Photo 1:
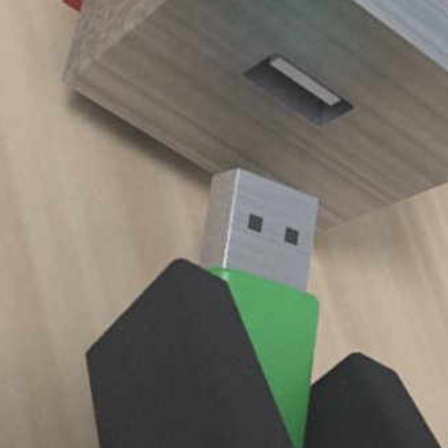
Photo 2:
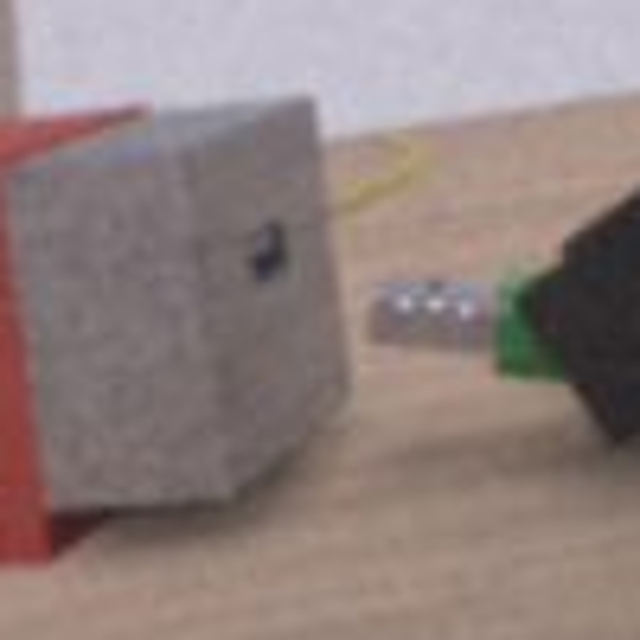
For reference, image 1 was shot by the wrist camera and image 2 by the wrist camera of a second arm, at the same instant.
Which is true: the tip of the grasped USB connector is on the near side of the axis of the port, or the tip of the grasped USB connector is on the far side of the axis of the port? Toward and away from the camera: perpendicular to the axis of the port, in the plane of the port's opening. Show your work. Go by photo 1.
Photo 1: tip at (265, 186), port at (298, 90)
Photo 2: tip at (372, 307), port at (268, 253)
Let g be the gap along the axis, d the offset away from photo 1's camera, and s the offset to the right in photo 1
s ≈ -2.4 mm
In photo 1 it looks 10.8 mm out along the axis: 0.74 g + 0.67 d + 0.01 s = 10.8
In photo 2 it looks 9.3 mm out along the axis: 0.96 g + 0.22 d + 0.17 s = 9.3
Solving: g = 8.6 mm, d = 6.7 mm
So: far side
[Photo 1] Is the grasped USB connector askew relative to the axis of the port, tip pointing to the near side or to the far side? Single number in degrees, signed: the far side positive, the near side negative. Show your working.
If it were straight, the grasped USB connector would be seen about 54° from end-on
It's seen about 70° from end-on
Its back end leans 70 - 54 = 16° to the far side, so its tip points to the near side
So: -16
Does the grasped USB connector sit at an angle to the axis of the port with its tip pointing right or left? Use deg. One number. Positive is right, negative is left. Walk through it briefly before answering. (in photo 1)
Tip at (265, 186)
10 mm back along its center line: (253, 268)
If it were straight, that would be at (257, 259)
The difference has a component of 3.0 px left
At about 9.56 px/mm, that's 3.0 / 9.56 = 0.3 mm
Its back end leans asin(0.3 / 10) = 2° that way, so its tip points right
So: 2
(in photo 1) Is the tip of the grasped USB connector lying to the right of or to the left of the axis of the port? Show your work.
Tip at (265, 186), port at (298, 90)
Gap along the axis ≈ 8.6 mm
Pushed straight in, it lands at (272, 128)
Its miss has a component of 22.5 px left
Scale that way ≈ 9.25 px/mm
Offset = 22.5 / 9.25 = 2.4 mm
So: left
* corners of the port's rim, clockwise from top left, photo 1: (240, 74), (276, 51), (356, 107), (319, 127)
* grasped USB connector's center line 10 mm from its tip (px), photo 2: (477, 318)
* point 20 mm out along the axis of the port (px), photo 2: (474, 234)
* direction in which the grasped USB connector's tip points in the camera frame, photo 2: [-0.99, -0.10, 0.08]
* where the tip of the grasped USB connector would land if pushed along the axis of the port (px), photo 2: (285, 315)
